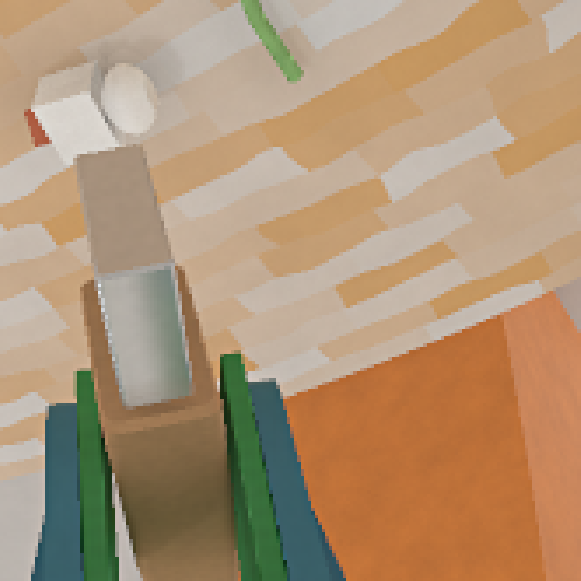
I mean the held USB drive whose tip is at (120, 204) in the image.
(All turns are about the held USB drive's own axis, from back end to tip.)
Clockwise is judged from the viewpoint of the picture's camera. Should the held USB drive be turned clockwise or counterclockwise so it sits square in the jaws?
Clockwise
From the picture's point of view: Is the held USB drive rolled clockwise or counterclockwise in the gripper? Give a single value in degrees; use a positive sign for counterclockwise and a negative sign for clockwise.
4
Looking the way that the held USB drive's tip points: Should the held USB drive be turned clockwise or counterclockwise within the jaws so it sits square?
Counterclockwise
